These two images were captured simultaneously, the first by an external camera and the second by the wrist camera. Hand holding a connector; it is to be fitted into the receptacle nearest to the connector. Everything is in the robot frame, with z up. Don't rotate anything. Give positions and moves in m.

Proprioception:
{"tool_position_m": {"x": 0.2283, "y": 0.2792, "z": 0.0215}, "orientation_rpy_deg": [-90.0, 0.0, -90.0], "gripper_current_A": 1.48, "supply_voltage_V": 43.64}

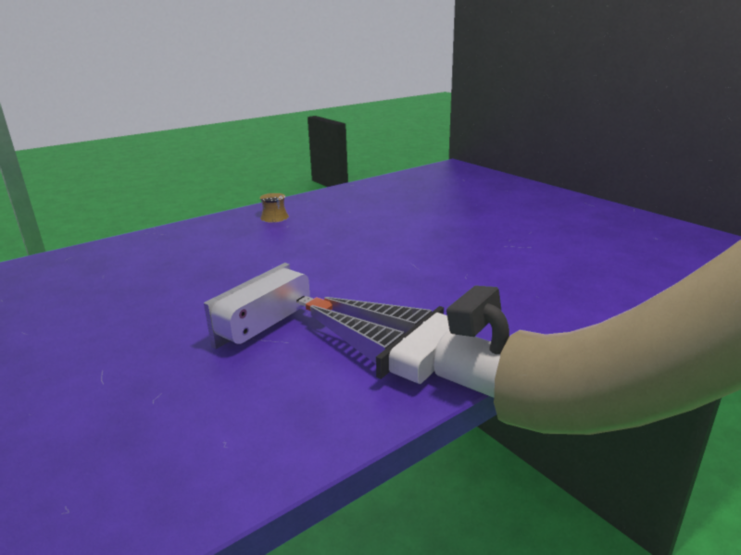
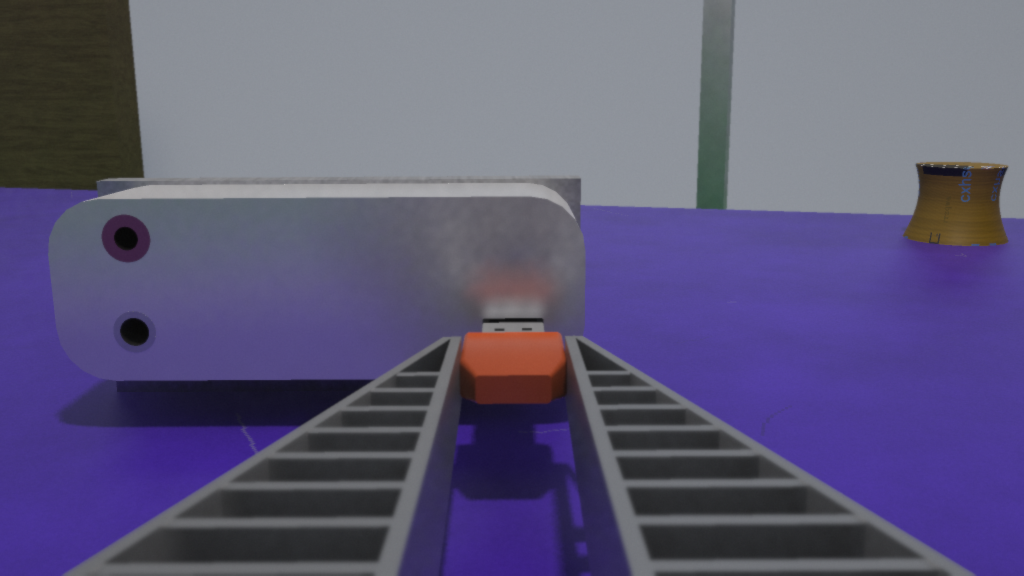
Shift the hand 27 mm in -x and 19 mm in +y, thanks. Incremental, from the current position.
{"x": -0.0270, "y": 0.0190, "z": 0.0000}
